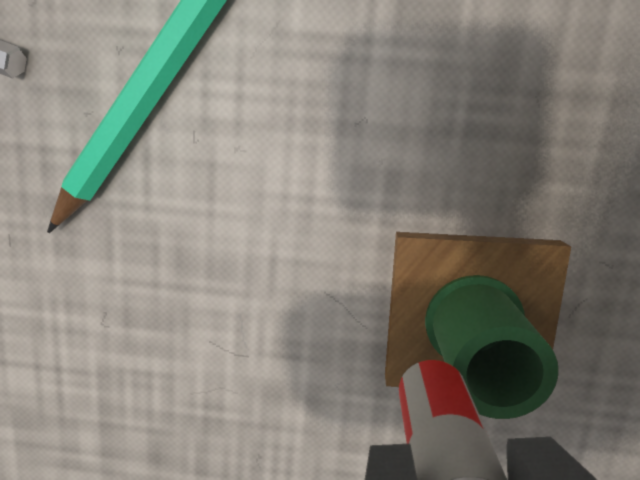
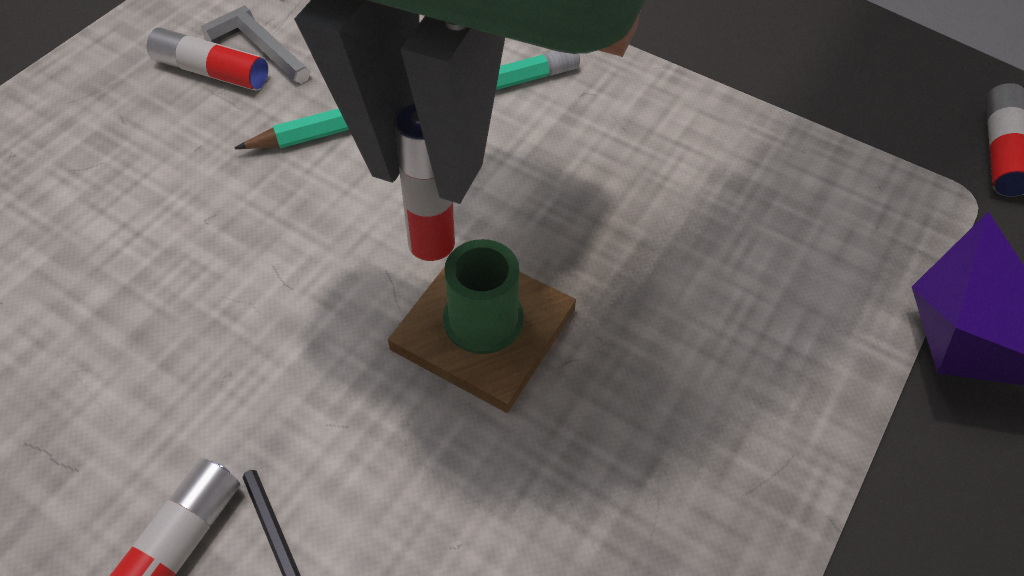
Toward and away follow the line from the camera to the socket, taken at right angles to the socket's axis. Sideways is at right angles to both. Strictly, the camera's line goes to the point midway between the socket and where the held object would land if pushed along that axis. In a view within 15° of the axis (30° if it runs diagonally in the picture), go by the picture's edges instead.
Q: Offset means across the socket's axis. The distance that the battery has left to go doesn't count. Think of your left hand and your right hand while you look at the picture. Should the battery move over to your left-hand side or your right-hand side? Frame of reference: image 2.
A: It should move over to the right-hand side.
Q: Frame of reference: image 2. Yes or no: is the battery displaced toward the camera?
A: No
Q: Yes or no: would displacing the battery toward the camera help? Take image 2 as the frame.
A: Yes
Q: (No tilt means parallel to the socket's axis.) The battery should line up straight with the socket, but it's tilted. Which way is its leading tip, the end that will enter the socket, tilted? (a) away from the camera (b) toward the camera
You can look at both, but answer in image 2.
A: b
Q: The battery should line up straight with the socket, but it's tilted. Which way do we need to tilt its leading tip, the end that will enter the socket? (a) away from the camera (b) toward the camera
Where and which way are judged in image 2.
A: a
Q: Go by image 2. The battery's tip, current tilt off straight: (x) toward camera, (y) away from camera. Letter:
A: x
